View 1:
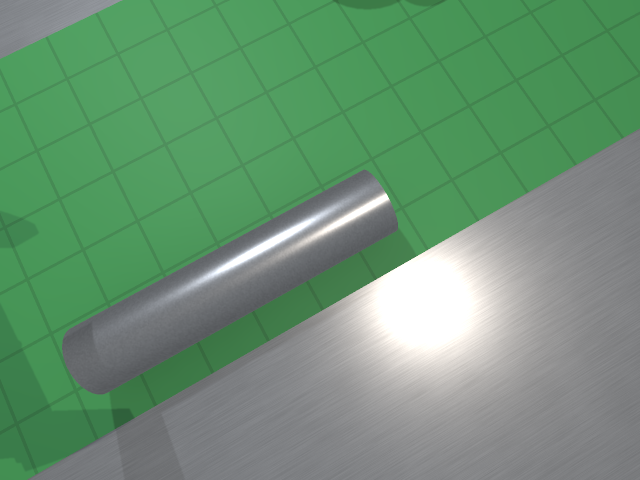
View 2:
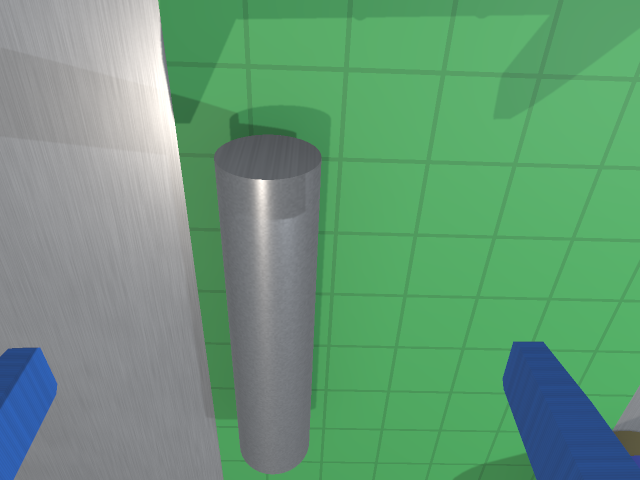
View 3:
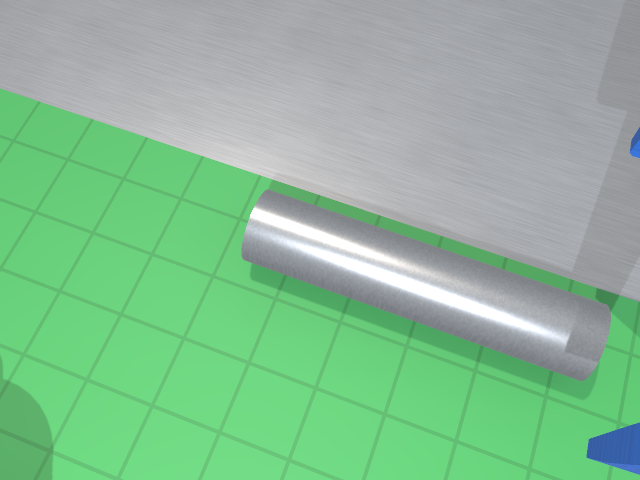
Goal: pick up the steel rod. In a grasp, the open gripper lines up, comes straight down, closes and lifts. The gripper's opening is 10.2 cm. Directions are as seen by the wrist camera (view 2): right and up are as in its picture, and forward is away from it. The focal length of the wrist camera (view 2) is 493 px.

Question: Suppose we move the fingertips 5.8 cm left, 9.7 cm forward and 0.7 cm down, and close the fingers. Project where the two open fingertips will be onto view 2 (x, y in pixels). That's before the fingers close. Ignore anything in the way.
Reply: [38, 322] and [281, 319]

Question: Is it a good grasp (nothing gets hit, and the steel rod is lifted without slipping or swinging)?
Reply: No

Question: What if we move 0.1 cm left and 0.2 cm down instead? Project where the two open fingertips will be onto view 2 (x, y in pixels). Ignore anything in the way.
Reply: [45, 376] and [504, 371]

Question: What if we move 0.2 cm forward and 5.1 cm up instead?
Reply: [54, 137] and [504, 131]
